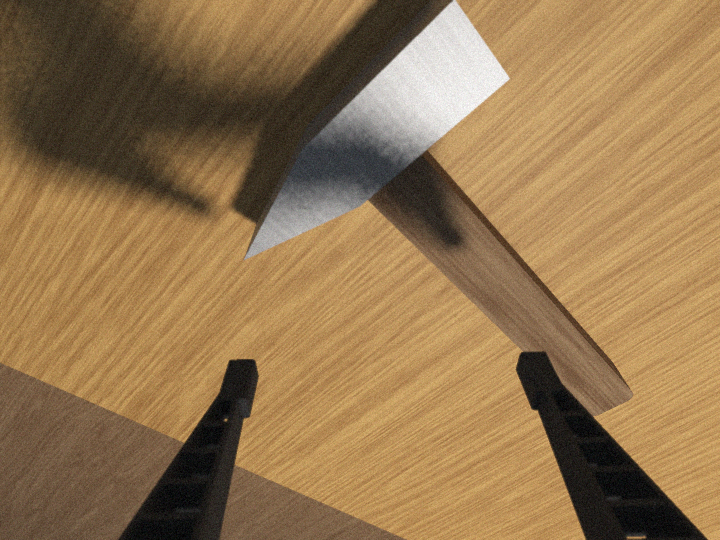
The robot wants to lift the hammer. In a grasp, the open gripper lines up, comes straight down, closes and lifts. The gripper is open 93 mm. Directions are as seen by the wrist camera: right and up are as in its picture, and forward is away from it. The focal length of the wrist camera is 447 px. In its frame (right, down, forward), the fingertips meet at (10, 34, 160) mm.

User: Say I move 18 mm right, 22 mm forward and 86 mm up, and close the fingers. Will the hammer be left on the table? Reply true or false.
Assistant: true

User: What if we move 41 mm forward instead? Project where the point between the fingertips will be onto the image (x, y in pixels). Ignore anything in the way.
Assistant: (381, 345)

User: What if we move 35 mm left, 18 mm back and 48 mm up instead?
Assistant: (281, 225)

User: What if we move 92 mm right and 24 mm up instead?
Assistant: (645, 298)

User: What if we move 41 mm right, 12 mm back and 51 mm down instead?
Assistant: (513, 526)
